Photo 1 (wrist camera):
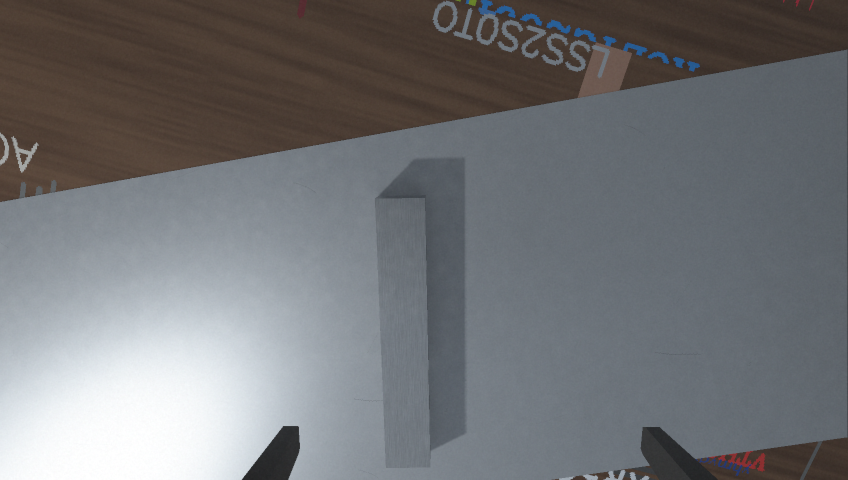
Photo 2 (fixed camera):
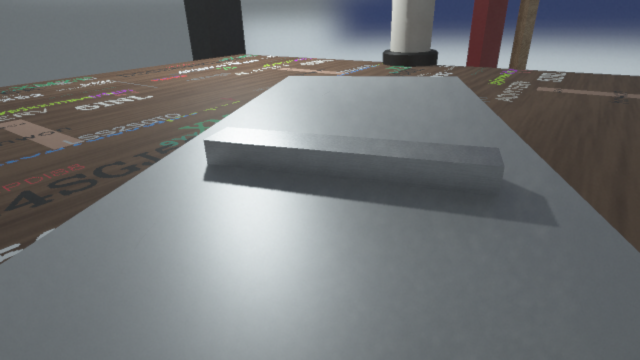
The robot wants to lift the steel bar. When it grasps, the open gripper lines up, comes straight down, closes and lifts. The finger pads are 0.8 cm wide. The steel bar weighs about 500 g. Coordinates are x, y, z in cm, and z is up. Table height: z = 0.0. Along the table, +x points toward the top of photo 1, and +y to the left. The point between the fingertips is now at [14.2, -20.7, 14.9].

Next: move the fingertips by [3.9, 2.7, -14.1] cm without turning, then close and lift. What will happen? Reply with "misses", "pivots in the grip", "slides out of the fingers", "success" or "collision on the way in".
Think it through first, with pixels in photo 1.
Open fingertips: [318, 212] and [478, 211]
Their height above the table: 0.8 cm
Way in: clear.
The fingers overlap it by 0.7 cm from their tips.
Width at the pads: 2.5 cm
Once gripped, the pads press on it head-on.
Weight: about 500 g
Center of mass: [404, 335], 7.1 cm horizontally from the middle of where it's gripped
That's more twist than the pads can resist.
Answer: pivots in the grip
